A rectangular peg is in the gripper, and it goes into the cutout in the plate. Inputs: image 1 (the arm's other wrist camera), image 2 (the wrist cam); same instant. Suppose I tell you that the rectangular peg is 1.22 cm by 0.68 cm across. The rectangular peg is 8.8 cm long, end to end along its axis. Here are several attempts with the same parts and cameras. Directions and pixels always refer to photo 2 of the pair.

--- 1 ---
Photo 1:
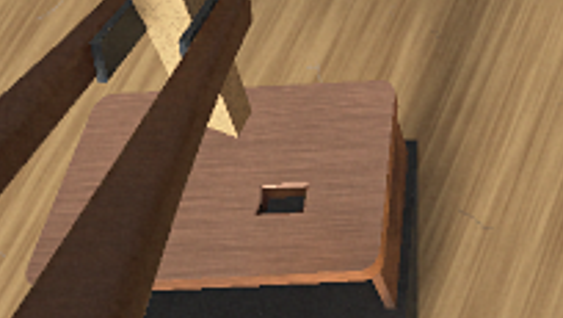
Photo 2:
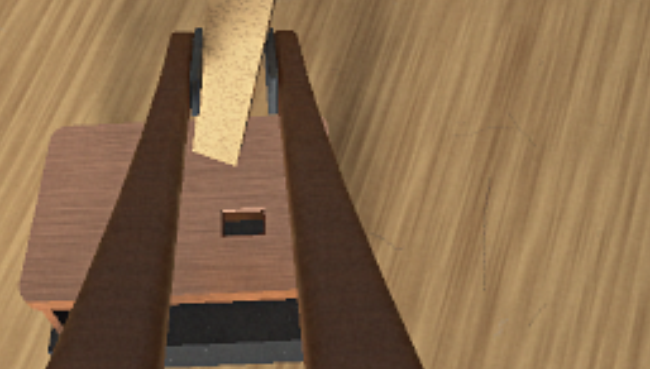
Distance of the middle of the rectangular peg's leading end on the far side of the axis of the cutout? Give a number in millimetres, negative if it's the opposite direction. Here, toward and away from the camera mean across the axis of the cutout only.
2
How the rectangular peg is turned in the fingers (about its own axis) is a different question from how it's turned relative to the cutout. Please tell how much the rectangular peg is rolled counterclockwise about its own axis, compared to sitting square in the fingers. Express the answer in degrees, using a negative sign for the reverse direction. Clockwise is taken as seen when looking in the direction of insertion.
-18
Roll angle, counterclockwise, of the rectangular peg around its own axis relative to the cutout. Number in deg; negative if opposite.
-18
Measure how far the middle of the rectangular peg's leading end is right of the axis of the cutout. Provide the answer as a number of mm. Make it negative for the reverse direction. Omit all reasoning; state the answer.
-4
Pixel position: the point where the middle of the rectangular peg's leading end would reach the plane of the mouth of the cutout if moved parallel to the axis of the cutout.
(230, 216)

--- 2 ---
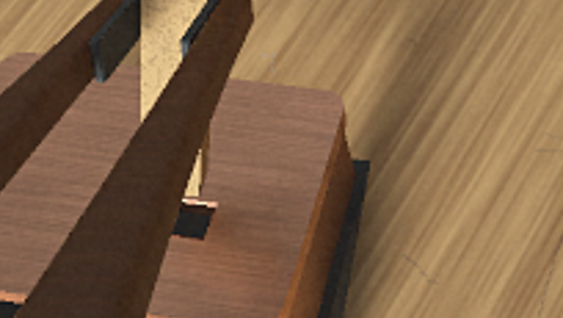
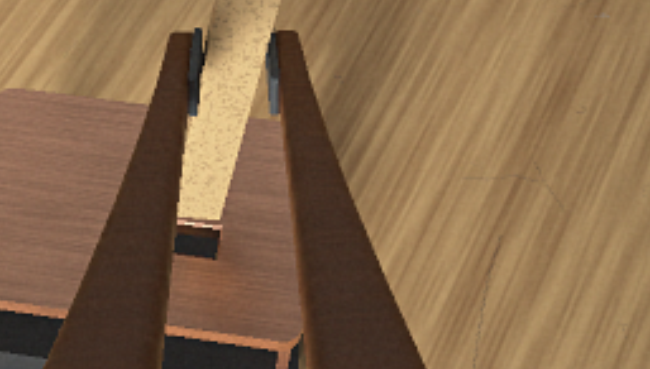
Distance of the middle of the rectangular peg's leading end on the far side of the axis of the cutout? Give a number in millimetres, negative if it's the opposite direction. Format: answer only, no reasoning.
3
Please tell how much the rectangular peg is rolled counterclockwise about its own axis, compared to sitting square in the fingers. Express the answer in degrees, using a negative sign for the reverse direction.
2
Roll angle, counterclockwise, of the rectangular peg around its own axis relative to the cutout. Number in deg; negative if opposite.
9
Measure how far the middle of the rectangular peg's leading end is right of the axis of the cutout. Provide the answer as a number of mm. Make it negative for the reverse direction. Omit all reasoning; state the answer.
1
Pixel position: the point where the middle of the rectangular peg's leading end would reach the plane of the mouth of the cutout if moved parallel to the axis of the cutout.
(196, 225)

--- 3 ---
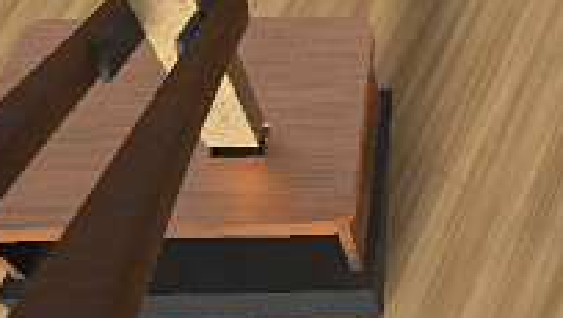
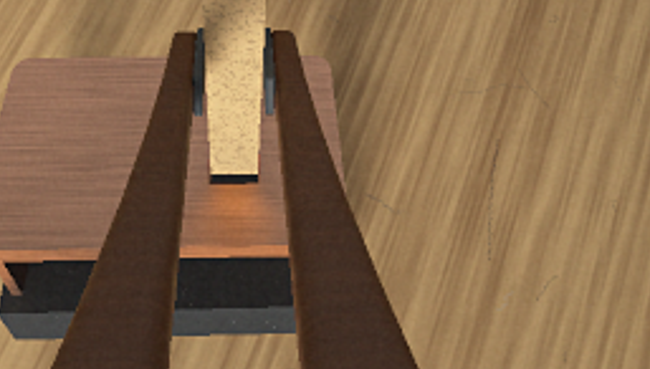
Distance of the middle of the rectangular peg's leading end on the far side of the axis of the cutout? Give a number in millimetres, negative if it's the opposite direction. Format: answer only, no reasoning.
0
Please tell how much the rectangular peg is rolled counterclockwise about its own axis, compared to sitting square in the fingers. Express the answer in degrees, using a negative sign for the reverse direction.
0
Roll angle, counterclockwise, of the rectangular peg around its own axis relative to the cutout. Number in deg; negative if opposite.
0
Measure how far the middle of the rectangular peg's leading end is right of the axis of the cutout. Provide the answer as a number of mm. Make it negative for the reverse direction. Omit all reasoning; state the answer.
0
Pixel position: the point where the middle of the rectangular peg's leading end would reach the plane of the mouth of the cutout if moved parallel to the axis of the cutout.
(234, 169)
